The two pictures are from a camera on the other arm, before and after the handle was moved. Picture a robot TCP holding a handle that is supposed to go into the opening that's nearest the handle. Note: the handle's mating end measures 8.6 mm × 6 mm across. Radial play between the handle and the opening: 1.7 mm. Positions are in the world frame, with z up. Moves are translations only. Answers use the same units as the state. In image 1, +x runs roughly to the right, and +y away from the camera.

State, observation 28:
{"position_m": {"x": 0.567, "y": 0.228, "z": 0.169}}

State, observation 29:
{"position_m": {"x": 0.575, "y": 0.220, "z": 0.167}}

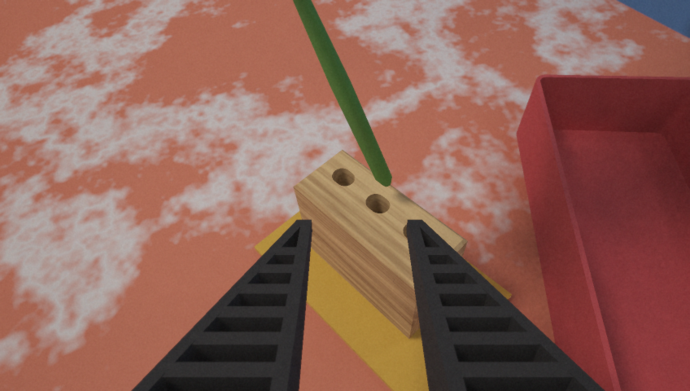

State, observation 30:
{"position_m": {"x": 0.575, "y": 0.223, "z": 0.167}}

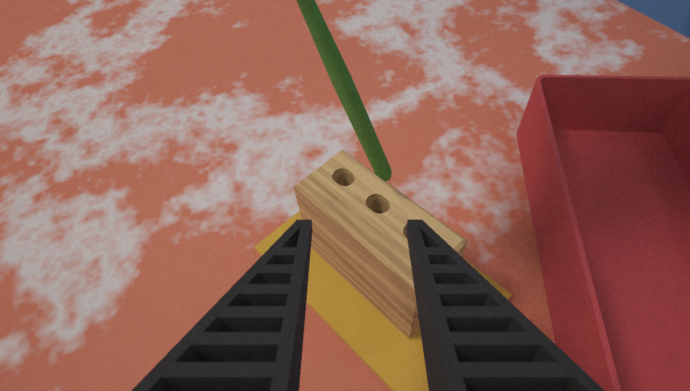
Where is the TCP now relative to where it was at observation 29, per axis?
{"x": 0.000, "y": 0.003, "z": 0.000}
